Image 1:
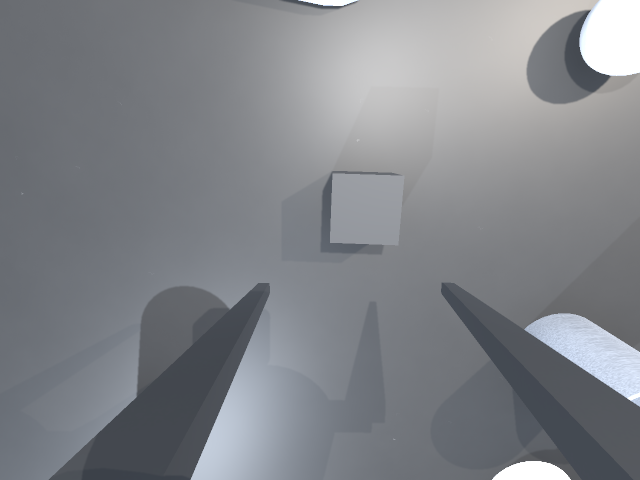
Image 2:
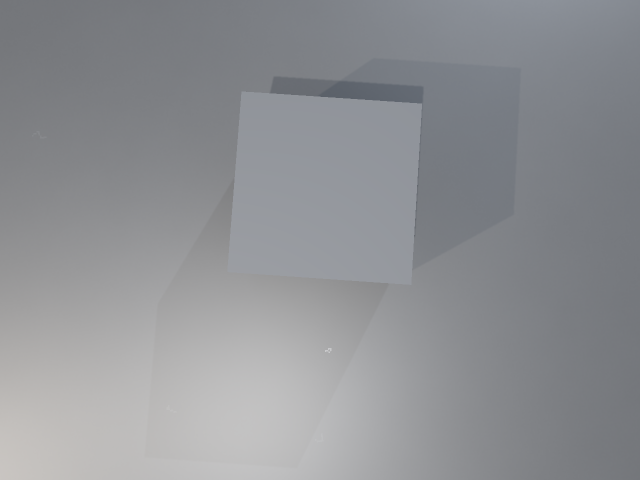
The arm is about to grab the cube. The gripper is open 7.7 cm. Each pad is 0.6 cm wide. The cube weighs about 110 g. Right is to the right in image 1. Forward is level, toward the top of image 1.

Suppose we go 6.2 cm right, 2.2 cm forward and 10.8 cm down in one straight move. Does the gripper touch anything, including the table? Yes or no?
Yes
